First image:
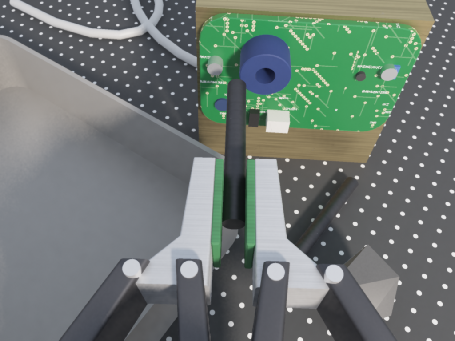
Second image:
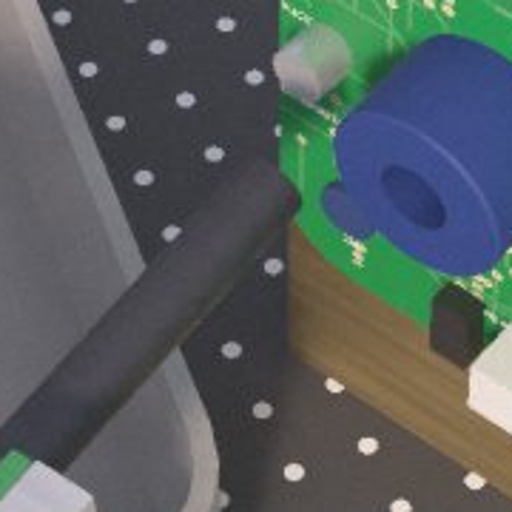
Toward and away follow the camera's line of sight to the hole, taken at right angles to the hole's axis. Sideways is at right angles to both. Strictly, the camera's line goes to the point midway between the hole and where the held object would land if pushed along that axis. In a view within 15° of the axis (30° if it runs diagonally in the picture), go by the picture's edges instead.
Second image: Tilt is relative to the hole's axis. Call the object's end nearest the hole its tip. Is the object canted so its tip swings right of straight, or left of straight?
Left

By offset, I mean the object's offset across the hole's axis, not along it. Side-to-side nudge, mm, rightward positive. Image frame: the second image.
10.6 mm

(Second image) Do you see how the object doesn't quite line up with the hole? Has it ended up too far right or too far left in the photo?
It's ended up too far left.

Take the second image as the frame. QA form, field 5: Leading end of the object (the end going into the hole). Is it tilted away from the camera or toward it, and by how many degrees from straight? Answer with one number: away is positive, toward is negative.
-3.2°

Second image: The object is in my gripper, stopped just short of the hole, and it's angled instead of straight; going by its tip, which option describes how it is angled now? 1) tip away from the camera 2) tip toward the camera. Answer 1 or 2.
2

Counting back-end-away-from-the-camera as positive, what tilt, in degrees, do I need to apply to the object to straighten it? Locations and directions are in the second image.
-3.2 degrees
